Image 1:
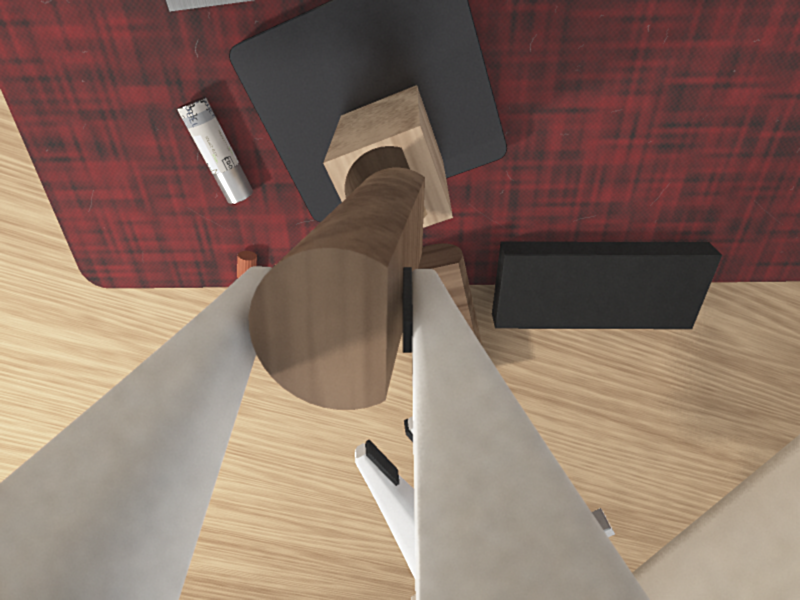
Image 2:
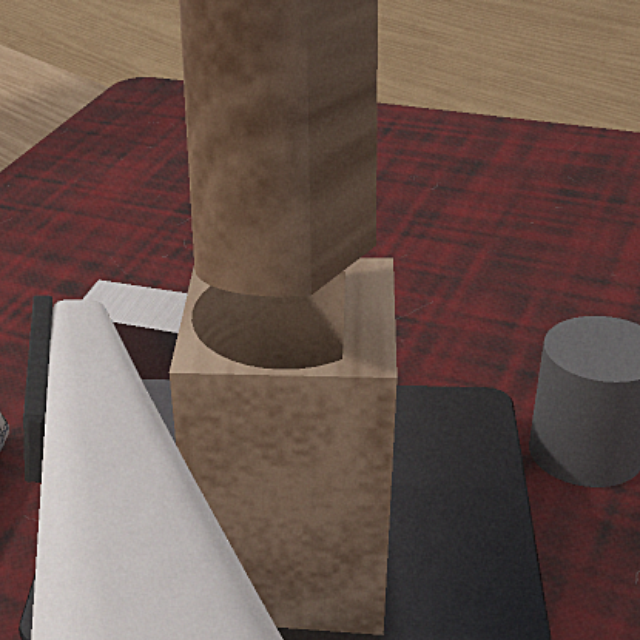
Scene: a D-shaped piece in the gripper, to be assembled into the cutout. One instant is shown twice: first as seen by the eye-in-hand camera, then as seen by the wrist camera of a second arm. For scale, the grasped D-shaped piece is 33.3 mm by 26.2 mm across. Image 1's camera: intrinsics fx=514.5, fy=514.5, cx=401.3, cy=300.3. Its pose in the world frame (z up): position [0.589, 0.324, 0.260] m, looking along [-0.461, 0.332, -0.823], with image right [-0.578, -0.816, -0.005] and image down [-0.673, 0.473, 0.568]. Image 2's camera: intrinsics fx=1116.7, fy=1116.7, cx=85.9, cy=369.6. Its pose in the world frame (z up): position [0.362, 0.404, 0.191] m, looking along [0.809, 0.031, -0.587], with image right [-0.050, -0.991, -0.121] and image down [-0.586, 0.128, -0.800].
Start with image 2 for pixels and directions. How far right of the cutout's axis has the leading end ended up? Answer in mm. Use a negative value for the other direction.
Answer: 1.1
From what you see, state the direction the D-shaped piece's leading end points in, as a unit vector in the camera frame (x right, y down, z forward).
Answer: [0.09, 0.92, 0.39]
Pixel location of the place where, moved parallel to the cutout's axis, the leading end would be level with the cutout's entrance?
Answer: [293, 326]
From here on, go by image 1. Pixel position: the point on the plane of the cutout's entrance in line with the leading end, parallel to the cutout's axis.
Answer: [397, 199]
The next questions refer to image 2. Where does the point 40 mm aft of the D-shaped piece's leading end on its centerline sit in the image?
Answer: [287, 20]
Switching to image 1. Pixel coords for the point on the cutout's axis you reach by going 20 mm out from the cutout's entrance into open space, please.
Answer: [388, 213]
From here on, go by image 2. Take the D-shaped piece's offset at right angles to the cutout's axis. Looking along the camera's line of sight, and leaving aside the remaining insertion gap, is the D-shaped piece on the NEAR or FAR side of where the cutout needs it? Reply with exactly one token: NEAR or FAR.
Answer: NEAR
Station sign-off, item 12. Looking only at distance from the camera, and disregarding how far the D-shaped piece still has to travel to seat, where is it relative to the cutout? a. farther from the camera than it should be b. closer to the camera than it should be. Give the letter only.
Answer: b
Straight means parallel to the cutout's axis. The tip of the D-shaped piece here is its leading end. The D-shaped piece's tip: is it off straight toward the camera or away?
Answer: Toward, by 13.5°.
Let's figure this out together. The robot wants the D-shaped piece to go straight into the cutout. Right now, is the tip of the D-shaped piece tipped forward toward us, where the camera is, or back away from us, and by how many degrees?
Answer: Forward toward us, 13.5 degrees.
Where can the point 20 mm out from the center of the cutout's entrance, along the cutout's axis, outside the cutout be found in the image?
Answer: [285, 214]
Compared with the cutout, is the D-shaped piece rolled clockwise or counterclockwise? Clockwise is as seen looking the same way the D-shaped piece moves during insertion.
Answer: clockwise
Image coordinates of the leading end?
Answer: [292, 263]
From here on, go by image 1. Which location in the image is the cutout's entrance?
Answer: [390, 191]
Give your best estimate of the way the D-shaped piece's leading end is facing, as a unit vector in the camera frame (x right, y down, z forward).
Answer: [0.11, -0.38, 0.92]
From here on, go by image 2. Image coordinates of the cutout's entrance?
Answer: [286, 312]
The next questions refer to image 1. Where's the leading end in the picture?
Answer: [397, 214]
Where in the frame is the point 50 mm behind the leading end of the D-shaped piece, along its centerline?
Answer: [376, 256]
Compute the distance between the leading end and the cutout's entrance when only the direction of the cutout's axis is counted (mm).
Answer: 13.0 mm
